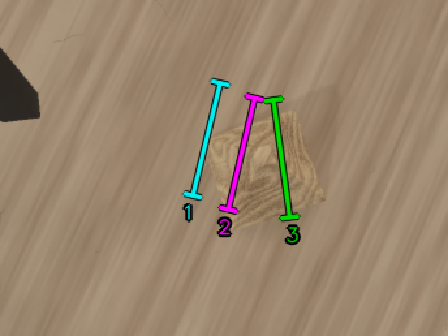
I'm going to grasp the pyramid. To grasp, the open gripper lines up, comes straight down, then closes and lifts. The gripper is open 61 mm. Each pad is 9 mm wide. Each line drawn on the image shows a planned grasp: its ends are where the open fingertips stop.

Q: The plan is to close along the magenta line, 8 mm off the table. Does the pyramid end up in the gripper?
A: No.
